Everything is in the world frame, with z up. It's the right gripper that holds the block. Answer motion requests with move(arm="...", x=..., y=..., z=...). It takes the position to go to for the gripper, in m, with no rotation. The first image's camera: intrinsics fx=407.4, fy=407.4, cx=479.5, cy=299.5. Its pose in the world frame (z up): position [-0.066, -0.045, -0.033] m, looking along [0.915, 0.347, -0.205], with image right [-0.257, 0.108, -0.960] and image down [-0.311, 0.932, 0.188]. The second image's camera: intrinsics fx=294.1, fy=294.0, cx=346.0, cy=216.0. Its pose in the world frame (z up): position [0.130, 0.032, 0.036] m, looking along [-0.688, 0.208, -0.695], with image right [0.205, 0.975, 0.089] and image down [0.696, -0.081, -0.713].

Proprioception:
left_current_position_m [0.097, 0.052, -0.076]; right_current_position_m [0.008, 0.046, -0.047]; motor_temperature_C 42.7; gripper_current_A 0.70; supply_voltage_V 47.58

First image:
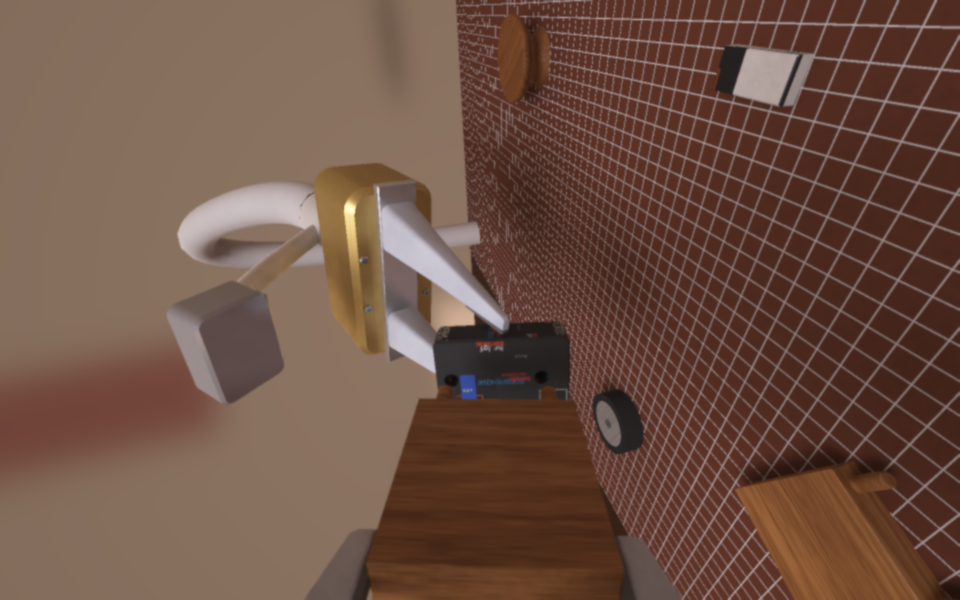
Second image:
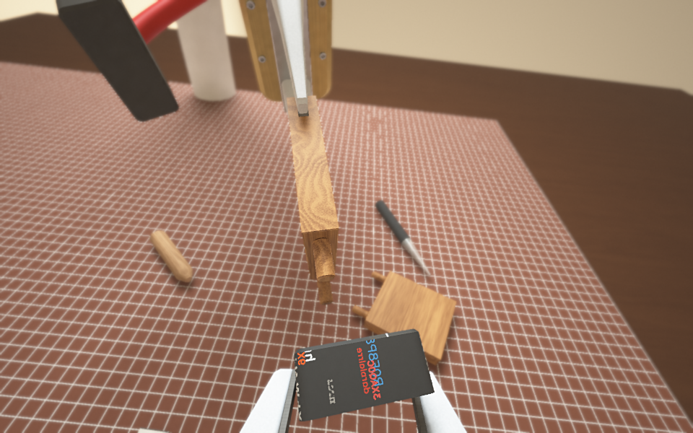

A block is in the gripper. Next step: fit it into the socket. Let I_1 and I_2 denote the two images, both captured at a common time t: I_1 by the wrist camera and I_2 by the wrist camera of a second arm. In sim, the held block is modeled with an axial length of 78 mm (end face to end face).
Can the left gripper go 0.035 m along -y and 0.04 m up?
move(arm="left", x=0.097, y=0.017, z=-0.036)
